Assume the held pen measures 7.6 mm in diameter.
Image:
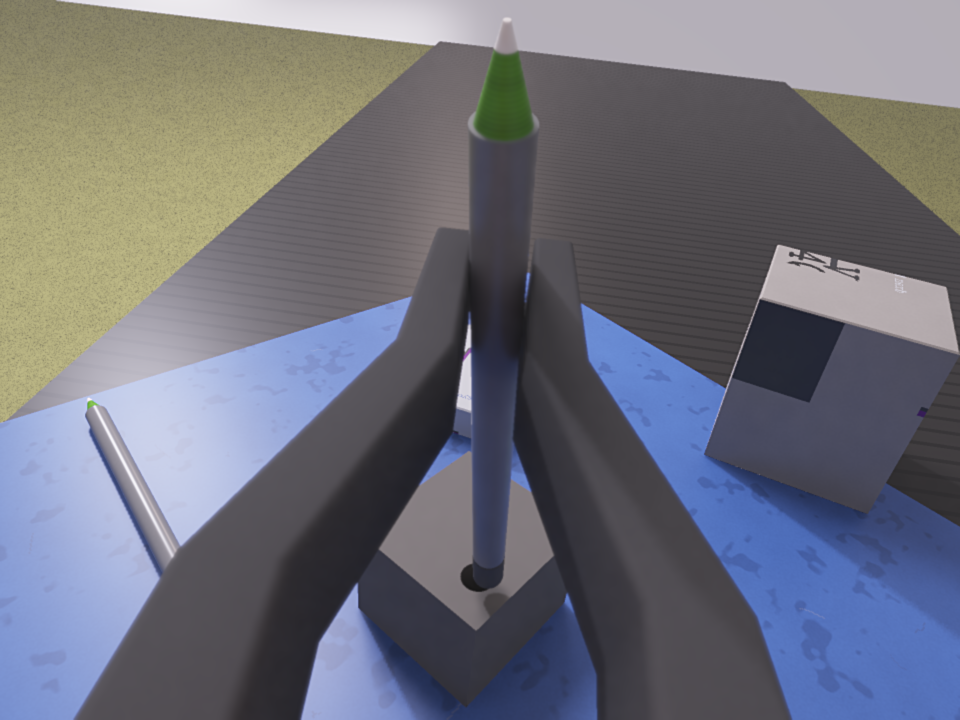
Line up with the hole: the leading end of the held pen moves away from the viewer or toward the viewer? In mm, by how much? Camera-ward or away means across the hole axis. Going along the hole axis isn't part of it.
2 mm away

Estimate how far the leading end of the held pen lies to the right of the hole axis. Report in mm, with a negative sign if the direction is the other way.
3

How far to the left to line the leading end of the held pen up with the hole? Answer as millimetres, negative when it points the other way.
3

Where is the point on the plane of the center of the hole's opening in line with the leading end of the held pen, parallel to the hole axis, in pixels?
(486, 584)

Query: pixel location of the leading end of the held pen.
(488, 575)

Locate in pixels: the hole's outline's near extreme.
(475, 591)

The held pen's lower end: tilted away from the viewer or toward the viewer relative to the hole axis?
Away

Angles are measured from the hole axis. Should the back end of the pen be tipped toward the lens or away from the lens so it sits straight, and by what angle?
Away from the lens, 17°

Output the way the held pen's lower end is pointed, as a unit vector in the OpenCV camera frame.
[-0.01, 0.64, 0.77]

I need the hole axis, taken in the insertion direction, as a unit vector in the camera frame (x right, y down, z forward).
[-0.09, 0.82, 0.56]

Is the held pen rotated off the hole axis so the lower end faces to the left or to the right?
Right

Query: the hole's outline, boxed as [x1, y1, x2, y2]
[460, 563, 494, 591]

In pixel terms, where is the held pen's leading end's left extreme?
(476, 573)

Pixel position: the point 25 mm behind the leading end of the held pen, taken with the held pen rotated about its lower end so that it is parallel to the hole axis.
(497, 504)

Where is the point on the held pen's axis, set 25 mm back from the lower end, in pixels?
(489, 531)

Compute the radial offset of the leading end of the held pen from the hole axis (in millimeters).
3
